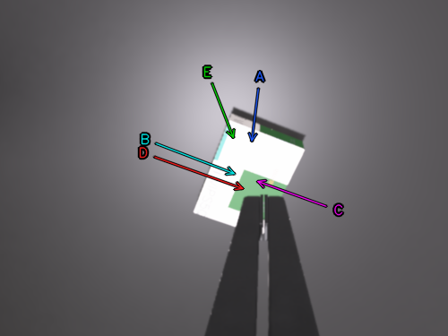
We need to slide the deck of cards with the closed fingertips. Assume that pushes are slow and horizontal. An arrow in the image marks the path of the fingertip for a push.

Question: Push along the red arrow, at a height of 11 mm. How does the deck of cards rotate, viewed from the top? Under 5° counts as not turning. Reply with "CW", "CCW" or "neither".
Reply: CCW

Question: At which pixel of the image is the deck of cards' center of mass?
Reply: (247, 177)

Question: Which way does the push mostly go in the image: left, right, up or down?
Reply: right
